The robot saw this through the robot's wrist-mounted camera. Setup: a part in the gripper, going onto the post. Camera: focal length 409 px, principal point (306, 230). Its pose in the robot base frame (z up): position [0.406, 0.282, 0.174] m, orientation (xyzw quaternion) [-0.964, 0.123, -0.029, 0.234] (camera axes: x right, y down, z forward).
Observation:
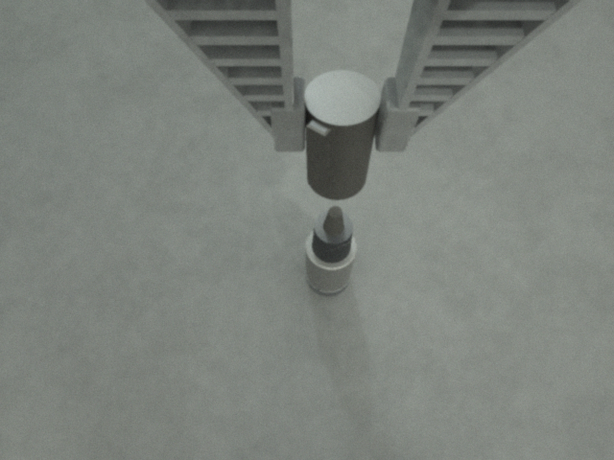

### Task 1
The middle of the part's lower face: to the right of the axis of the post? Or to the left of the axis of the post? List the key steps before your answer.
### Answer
Lower end at (336, 175), post at (335, 211)
Gap along the axis ≈ 11.5 mm
Pushed straight on, it lands at (334, 195)
Its miss has a component of 2.8 px to the left
Scale that way ≈ 3.03 px/mm
Offset = 2.8 / 3.03 = 0.9 mm
=> Left

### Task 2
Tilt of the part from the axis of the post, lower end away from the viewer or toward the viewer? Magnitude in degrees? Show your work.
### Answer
Lower end at (336, 175)
30 mm back along its center line: (341, 103)
If it were straight, that would be at (344, 104)
The difference has a component of 1.3 px away from the viewer
At about 3.05 px/mm, that's 1.3 / 3.05 = 0.4 mm
Its tail end leans asin(0.4 / 30) = 1° that way, so its lower end points toward the viewer
=> Toward, 1 degree

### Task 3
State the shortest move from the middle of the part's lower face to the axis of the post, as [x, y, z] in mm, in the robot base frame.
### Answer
[-1.5, -6.1, 0.0]

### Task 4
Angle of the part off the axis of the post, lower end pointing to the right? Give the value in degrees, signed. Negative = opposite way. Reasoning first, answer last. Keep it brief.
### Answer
Lower end at (336, 175)
30 mm back along its center line: (341, 103)
If it were straight, that would be at (344, 104)
The difference has a component of 2.5 px to the left
At about 4.09 px/mm, that's 2.5 / 4.09 = 0.6 mm
Its tail end leans asin(0.6 / 30) = 1° that way, so its lower end points to the right
=> 1

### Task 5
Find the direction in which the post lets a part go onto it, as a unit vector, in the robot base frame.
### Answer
[0.00, 0.00, -1.00]

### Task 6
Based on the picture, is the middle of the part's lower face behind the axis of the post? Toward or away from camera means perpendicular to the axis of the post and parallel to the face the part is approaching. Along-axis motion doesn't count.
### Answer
Yes

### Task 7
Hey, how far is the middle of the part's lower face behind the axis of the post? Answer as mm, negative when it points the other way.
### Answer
6.2

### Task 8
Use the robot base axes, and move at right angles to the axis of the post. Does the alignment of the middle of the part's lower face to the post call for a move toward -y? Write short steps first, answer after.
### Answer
Move to the right ≈ 0.9 mm, along [0.93, -0.37, 0.00]
Move away from the viewer ≈ -6.2 mm, along [0.37, 0.93, 0.00]
y: 0.9 × -0.37 + -6.2 × 0.93 = -6.1 mm
=> Yes

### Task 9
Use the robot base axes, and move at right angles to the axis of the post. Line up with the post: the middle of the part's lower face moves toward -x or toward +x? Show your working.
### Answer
Move to the right ≈ 0.9 mm, along [0.93, -0.37, 0.00]
Move away from the viewer ≈ -6.2 mm, along [0.37, 0.93, 0.00]
x: 0.9 × 0.93 + -6.2 × 0.37 = -1.5 mm
=> -x

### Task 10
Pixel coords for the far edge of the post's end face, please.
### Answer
(336, 205)

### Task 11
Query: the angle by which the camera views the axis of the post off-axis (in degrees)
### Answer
30 degrees

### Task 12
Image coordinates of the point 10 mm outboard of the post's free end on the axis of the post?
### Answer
(337, 195)

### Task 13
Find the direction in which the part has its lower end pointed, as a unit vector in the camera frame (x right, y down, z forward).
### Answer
[0.02, 0.47, 0.88]

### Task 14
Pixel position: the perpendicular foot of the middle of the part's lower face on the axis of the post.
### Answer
(337, 192)

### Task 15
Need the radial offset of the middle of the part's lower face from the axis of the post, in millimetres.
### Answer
6.3 mm

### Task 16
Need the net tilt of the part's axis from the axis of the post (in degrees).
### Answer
1 degree
